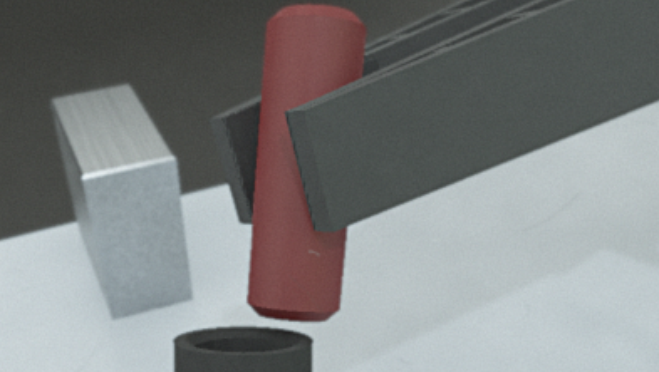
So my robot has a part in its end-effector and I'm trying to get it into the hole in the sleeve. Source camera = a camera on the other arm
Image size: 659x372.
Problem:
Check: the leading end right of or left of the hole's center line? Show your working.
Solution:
Leading end at (292,317), hole at (243,339)
Gap along the axis ≈ 2.2 mm
Pushed straight in, it lands at (292,332)
Its miss has a component of 48.8 px right
Scale that way ≈ 7.43 px/mm
Offset = 48.8 / 7.43 = 6.6 mm
So: right
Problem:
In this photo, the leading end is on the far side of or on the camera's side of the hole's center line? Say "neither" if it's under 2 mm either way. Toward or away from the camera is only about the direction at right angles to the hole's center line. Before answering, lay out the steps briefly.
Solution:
Leading end at (292,317), hole at (243,339)
Gap along the axis ≈ 2.2 mm
Pushed straight in, it lands at (292,332)
Its miss has a component of 7.0 px away from the camera
Scale that way ≈ 1.51 px/mm
Offset = 7.0 / 1.51 = 4.6 mm
So: far side
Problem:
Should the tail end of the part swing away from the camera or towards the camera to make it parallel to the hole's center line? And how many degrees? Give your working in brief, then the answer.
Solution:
Leading end at (292,317)
30 mm back along its center line: (311,88)
If it were straight, that would be at (295,86)
The difference has a component of 1.3 px away from the camera
At about 0.78 px/mm, that's 1.3 / 0.78 = 1.7 mm
Its tail end leans asin(1.7 / 30) = 3° that way, so its leading end points towards the camera
So: 3° towards
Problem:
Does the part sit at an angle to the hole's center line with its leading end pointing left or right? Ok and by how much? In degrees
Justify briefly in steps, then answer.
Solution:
Leading end at (292,317)
30 mm back along its center line: (311,88)
If it were straight, that would be at (295,86)
The difference has a component of 16.4 px right
At about 7.77 px/mm, that's 16.4 / 7.77 = 2.1 mm
Its tail end leans asin(2.1 / 30) = 4° that way, so its leading end points left
So: 4° left
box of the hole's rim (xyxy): [193, 329, 292, 350]
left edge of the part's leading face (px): (257,314)
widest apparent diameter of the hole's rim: 99 px
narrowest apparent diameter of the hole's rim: 21 px
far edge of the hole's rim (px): (244,329)
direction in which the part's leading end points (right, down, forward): [-0.07, 0.98, 0.18]
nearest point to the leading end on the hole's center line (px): (243,323)
